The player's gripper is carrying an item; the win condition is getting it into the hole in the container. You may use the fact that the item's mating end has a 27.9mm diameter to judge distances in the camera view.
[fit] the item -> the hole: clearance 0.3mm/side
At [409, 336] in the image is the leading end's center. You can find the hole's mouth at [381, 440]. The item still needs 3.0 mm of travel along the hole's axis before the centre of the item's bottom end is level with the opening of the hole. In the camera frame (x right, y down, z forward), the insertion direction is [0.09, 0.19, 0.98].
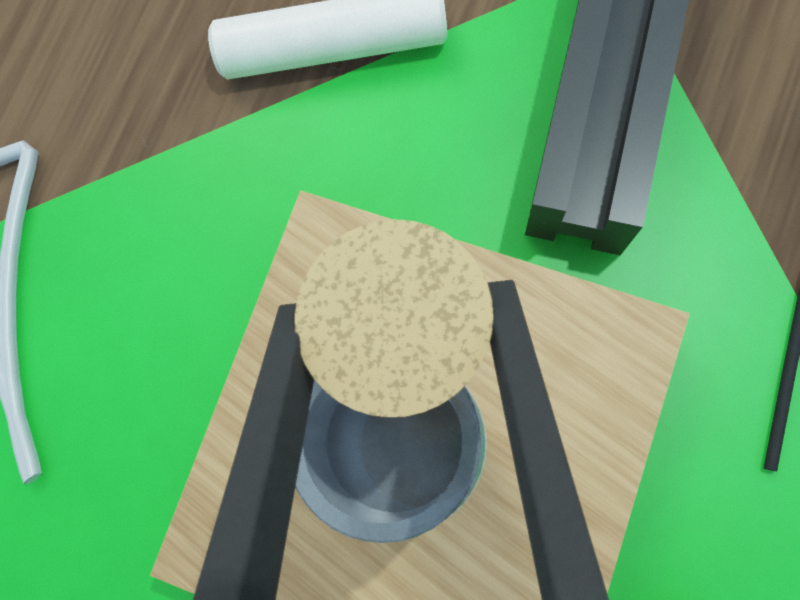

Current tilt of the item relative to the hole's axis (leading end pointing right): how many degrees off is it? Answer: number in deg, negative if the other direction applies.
2
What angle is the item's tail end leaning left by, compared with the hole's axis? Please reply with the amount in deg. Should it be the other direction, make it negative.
2
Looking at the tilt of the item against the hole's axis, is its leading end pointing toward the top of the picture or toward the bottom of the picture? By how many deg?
up, 1°
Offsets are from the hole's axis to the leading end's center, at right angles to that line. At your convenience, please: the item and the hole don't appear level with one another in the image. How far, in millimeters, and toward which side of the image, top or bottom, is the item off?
Toward the top, 18.2 mm
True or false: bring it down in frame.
True
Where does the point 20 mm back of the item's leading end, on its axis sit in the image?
[394, 319]
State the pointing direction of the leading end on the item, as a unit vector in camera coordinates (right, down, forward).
[0.13, 0.17, 0.98]
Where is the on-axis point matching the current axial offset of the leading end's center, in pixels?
[379, 439]
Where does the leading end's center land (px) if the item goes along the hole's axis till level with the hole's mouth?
[411, 338]
